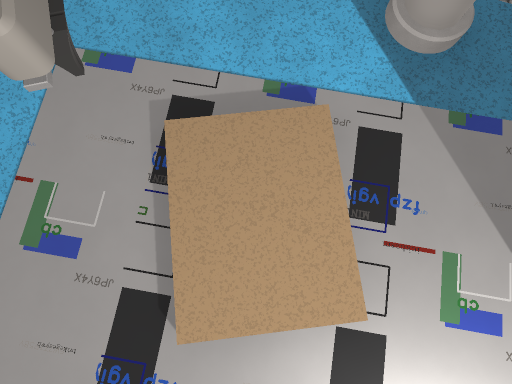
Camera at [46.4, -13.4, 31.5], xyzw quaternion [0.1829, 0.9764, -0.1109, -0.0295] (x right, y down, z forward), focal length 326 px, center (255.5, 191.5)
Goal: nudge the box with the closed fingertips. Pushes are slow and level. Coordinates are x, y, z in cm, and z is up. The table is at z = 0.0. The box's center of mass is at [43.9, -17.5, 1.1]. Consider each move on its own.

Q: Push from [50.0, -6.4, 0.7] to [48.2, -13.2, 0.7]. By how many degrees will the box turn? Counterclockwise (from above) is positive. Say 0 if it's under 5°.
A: -7

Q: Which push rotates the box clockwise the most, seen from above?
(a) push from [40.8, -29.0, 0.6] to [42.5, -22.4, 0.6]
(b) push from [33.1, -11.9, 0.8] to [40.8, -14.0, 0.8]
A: (b)

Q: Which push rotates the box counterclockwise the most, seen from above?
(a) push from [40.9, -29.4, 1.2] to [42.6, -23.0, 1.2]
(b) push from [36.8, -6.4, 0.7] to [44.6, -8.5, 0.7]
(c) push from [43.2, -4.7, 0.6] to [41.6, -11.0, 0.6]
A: (c)

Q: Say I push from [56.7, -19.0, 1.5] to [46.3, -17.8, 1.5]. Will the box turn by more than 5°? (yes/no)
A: no

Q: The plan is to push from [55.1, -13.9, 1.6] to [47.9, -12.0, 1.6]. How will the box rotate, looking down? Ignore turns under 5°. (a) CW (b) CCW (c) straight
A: b

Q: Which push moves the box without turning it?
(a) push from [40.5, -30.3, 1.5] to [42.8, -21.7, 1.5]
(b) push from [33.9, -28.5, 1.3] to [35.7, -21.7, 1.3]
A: (a)

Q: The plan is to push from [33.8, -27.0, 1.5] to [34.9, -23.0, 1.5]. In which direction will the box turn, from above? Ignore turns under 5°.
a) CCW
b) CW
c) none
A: b

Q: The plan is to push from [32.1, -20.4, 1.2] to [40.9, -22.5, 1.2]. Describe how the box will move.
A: It slides, and turns counterclockwise by about 20° (seen from above).
